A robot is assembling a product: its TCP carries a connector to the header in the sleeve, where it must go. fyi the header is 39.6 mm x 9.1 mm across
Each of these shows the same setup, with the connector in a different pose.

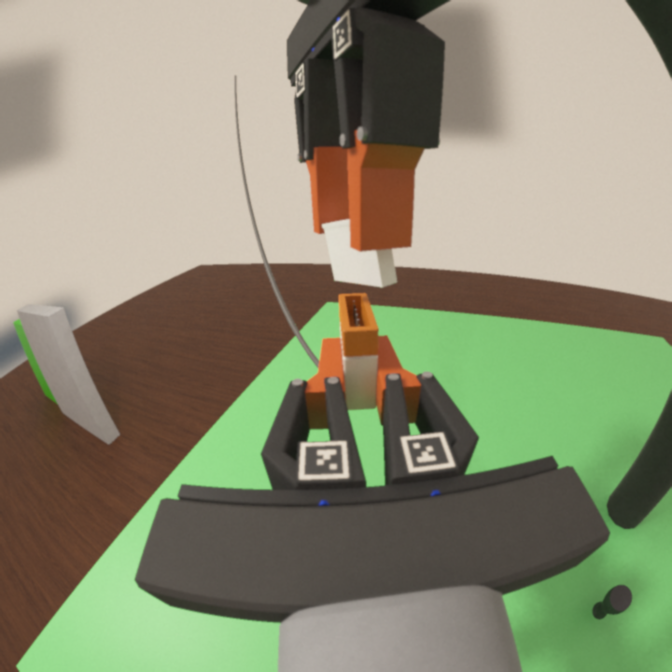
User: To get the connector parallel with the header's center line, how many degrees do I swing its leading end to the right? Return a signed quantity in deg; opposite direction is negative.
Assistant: -9.4
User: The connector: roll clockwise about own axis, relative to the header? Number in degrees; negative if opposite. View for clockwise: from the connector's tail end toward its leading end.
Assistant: -30.6
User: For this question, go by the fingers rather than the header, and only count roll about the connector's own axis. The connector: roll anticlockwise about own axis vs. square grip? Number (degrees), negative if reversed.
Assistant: 12.2
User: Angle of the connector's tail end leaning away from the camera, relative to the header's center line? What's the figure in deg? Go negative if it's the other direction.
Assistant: 5.0
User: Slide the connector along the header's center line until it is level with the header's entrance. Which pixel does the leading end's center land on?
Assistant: (363, 308)
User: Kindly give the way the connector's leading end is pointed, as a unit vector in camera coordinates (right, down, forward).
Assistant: [0.19, 0.91, 0.36]

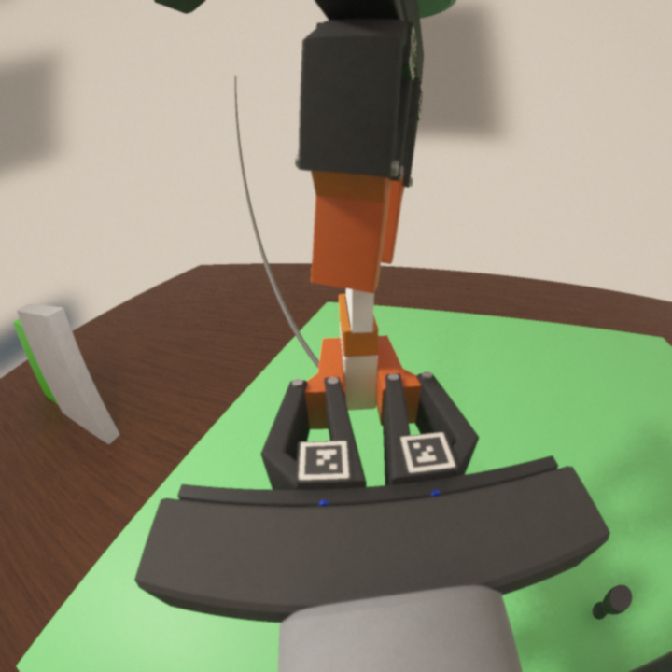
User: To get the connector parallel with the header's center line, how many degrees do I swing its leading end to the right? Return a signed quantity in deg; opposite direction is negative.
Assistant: 1.2
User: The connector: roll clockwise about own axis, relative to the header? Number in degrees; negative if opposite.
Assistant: 0.1
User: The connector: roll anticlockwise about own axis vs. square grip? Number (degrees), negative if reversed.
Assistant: 18.1
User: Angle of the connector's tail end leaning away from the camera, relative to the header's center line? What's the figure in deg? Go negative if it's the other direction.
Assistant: -1.6
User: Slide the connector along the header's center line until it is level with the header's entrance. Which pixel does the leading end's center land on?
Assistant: (358, 316)
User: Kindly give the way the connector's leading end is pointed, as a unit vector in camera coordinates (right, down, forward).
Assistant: [0.02, 0.88, 0.48]

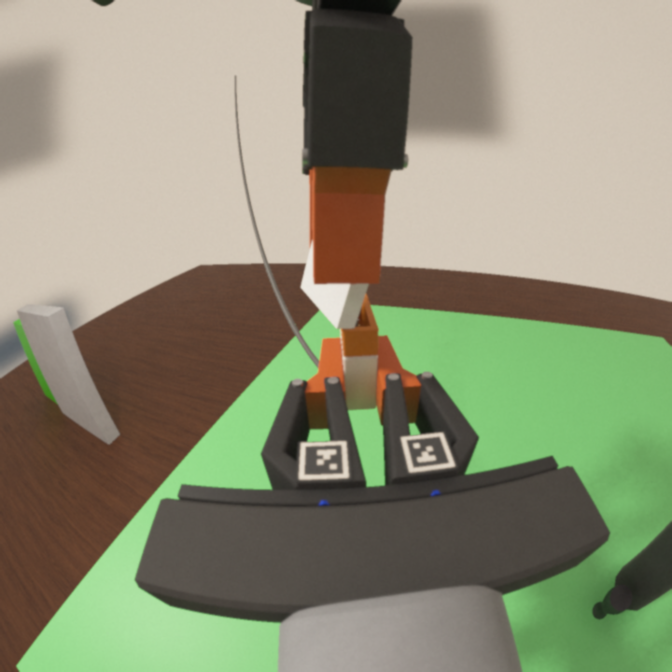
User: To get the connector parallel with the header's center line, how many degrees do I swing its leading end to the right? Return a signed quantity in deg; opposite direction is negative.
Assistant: 17.1
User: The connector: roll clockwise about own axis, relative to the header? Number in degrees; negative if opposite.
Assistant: -26.4
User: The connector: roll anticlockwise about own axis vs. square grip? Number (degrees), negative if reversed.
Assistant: 22.7
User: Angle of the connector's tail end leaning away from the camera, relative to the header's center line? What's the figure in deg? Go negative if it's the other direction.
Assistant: -2.2
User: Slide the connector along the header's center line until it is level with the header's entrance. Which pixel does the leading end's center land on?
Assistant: (325, 318)
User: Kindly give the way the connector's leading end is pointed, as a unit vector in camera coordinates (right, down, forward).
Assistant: [-0.26, 0.84, 0.48]
